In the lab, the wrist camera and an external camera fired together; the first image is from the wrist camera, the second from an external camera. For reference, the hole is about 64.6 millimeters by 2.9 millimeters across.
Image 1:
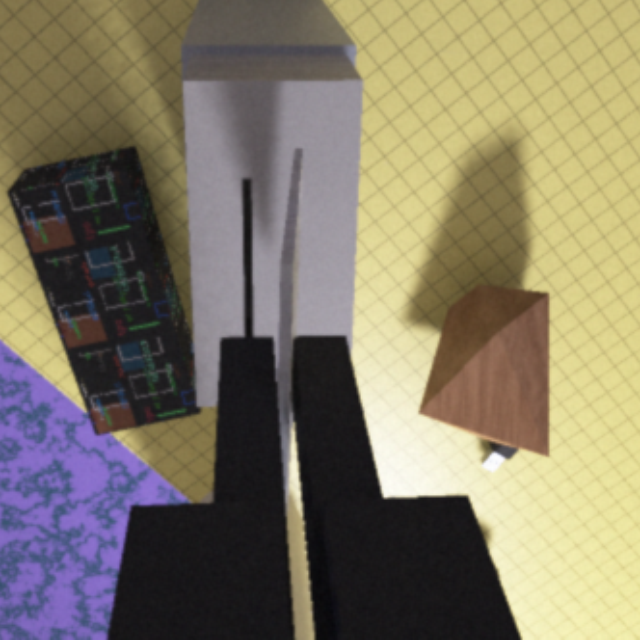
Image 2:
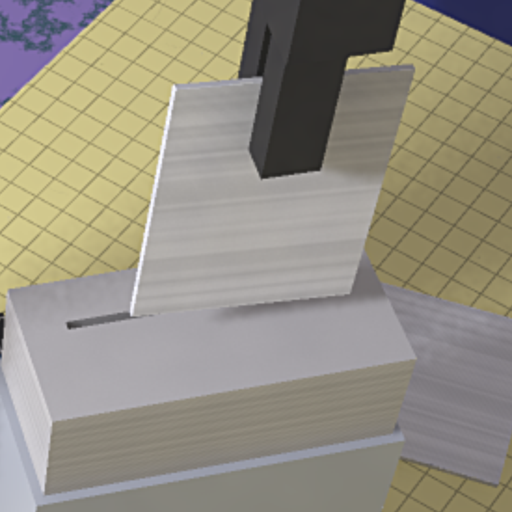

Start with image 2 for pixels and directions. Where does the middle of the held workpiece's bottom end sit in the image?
(240, 303)
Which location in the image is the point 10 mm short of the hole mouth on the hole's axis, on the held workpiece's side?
(179, 284)
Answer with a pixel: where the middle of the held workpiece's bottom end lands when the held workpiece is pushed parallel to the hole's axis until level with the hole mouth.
(233, 334)
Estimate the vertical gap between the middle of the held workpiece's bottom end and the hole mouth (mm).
13.8
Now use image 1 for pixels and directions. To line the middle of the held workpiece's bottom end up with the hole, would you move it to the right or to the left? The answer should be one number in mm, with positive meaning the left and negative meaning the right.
14.1
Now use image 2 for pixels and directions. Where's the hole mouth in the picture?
(175, 307)
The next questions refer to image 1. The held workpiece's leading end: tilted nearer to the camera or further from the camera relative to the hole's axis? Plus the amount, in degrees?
4° further
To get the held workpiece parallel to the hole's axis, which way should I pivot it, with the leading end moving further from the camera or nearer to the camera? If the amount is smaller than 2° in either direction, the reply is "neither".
Nearer
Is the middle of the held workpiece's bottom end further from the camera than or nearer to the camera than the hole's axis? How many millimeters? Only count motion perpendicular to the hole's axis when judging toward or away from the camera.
12.3 mm nearer
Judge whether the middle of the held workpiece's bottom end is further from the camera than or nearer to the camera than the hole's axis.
Nearer
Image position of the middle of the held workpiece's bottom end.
(295, 259)
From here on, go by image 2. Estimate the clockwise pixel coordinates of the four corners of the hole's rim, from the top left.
(65, 322), (280, 285), (284, 293), (68, 329)
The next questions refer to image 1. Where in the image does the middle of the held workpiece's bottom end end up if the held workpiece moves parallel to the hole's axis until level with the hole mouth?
(292, 238)
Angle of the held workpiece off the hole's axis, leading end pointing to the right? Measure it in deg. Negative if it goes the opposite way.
5
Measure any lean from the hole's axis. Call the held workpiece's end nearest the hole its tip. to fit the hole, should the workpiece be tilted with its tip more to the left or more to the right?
left
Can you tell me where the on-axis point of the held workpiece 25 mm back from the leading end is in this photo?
(292, 297)
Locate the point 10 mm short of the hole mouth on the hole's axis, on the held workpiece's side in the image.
(248, 295)
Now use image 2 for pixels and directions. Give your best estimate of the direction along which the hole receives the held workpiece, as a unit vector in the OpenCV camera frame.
[0.01, 0.61, 0.79]
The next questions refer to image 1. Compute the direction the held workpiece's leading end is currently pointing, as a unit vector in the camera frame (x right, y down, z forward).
[0.01, -0.28, 0.96]
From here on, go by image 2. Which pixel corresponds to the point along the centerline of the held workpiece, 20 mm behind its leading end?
(253, 249)
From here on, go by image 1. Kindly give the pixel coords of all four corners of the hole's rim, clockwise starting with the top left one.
(241, 178), (251, 178), (253, 369), (244, 370)
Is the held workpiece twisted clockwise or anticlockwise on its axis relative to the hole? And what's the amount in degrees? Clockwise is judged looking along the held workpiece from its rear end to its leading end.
1° clockwise
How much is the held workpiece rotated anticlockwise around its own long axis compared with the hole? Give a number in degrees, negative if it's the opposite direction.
-1
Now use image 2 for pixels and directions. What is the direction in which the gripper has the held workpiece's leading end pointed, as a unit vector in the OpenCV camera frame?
[-0.04, 0.69, 0.72]
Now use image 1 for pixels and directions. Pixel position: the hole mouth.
(248, 278)
